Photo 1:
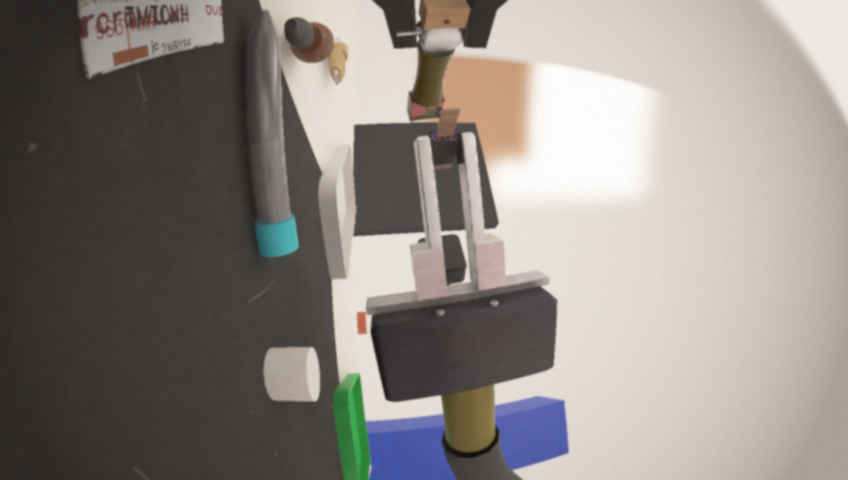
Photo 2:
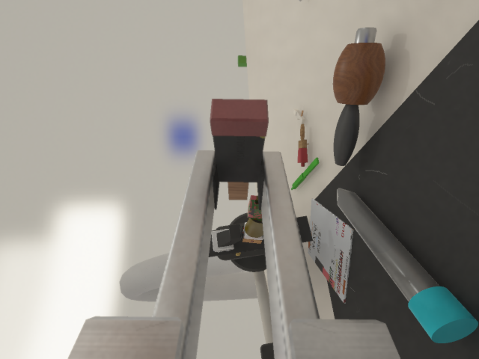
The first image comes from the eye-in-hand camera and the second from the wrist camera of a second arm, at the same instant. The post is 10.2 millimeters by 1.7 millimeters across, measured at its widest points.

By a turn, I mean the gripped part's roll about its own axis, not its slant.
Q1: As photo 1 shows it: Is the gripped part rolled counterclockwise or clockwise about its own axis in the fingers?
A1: counterclockwise
